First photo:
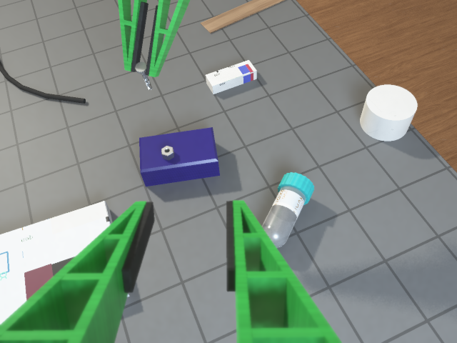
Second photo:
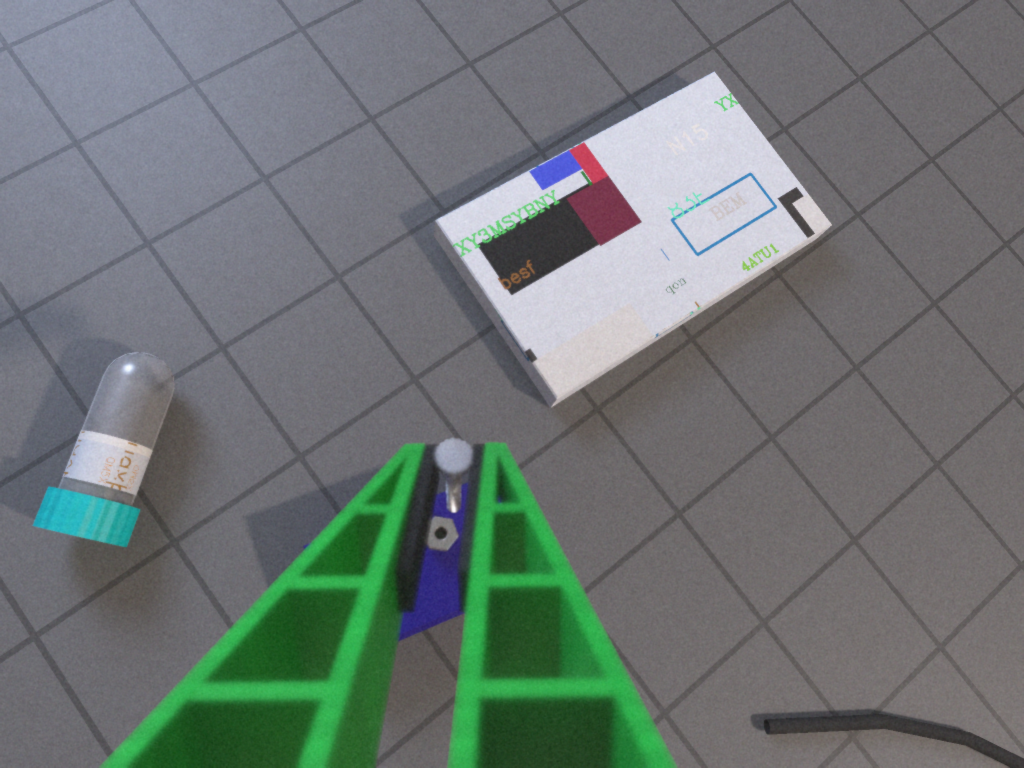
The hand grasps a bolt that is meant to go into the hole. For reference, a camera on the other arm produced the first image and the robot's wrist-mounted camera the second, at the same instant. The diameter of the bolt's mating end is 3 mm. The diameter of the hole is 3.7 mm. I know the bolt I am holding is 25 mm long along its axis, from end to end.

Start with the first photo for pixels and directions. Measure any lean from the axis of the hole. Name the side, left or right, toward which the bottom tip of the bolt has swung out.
right
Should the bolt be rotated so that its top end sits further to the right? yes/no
yes
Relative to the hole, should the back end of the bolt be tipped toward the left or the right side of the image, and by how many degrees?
Toward the right side, 5 degrees
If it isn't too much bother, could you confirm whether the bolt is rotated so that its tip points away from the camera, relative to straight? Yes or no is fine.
Yes
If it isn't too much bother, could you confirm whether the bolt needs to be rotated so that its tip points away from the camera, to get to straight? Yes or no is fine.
No
